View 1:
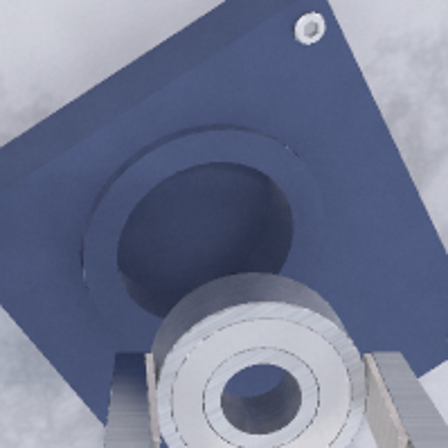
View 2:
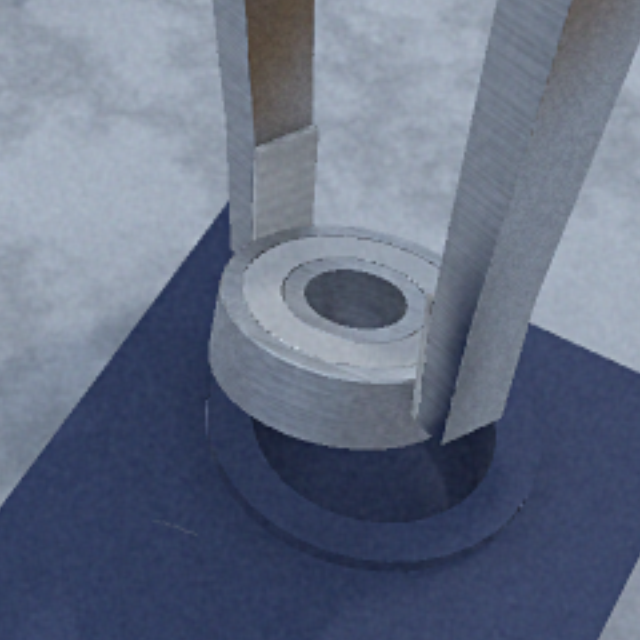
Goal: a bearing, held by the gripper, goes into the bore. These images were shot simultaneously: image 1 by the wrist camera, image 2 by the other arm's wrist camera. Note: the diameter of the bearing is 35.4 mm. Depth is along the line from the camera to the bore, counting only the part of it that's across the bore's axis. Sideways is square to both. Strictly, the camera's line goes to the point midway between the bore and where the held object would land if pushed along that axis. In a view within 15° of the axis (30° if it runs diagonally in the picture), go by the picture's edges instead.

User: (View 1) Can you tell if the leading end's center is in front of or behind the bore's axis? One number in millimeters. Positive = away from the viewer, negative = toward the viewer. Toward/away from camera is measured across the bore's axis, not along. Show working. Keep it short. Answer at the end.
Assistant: View 1: leading end at [249, 363], bore at [207, 245]
View 2: leading end at [339, 365], bore at [373, 421]
Let g be the gap along the axis, d the offset away from view 1's camera, and s the offset to the right in view 1
s ≈ -4.7 mm
In view 1 it looks 21.3 mm out along the axis: 0.61 g + 0.79 d + 0.02 s = 21.3
In view 2 it looks 5.6 mm out along the axis: 0.63 g - 0.76 d - 0.16 s = 5.6
Solving: g = 20.9 mm, d = 10.9 mm
=> +10.9
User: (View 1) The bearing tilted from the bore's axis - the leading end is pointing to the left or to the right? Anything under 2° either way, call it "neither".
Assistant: Right
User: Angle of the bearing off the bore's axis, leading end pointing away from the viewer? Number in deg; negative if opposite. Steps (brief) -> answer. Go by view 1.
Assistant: Leading end at [249, 363]
10 mm back along its center line: [260, 397]
If it were straight, that would be at [272, 403]
The difference has a component of 9.7 px toward the viewer
At about 4.34 px/mm, that's 9.7 / 4.34 = 2.2 mm
Its back end leans asin(2.2 / 10) = 13° that way, so its leading end points away from the viewer
=> +13
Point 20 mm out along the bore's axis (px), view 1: [246, 306]
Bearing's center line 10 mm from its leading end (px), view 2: [354, 303]
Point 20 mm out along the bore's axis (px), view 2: [405, 333]
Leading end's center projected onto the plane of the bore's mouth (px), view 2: [310, 456]
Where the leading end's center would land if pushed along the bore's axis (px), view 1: [209, 295]
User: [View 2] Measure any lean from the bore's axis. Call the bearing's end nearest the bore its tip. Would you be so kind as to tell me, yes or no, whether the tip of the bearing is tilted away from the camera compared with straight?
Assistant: No
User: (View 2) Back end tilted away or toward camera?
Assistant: away
